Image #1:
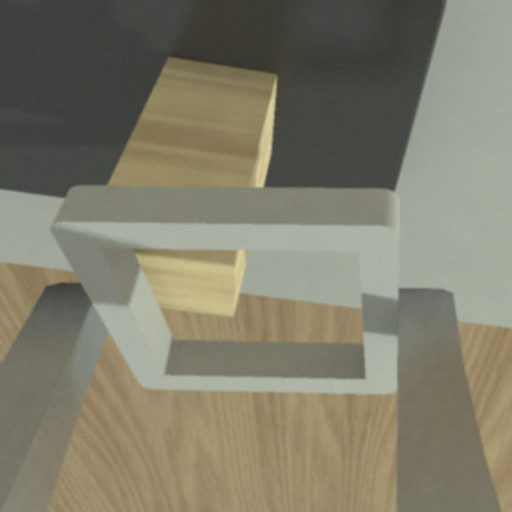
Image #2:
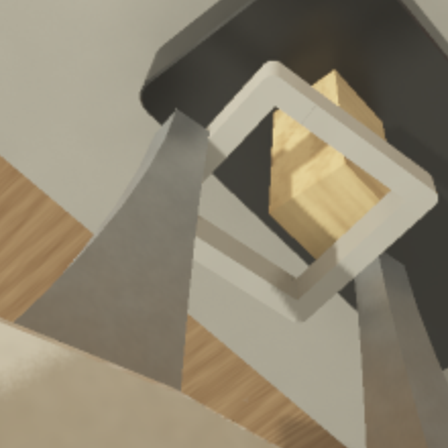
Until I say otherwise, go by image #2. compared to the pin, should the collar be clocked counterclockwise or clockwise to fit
clockwise

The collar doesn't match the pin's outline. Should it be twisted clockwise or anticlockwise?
clockwise

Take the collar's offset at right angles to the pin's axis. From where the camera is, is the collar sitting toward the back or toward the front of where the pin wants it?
front

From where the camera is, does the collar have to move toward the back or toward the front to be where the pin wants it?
back

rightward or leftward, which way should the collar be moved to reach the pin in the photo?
rightward
